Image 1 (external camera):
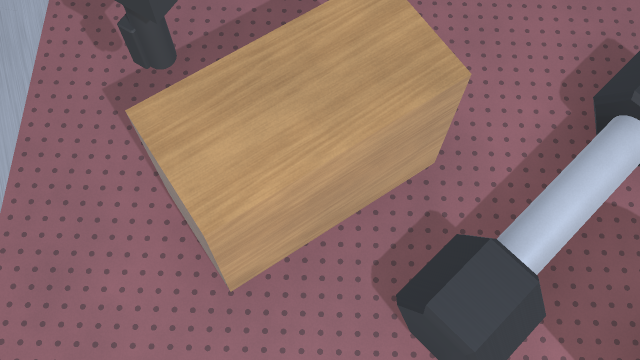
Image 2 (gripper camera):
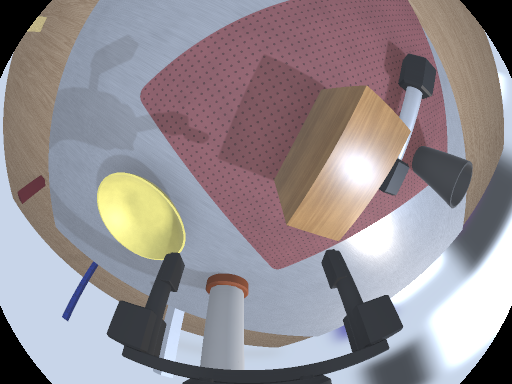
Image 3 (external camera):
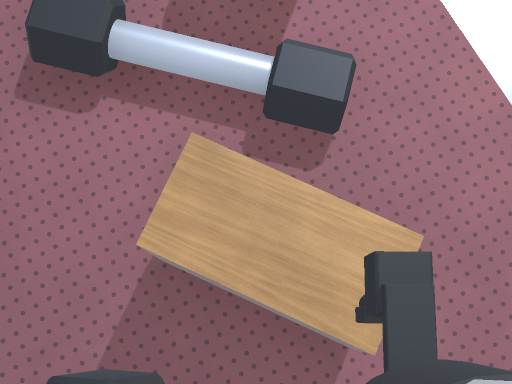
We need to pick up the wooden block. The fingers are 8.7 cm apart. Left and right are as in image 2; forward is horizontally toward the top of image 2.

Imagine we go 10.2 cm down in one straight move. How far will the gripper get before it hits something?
About 4.5 cm
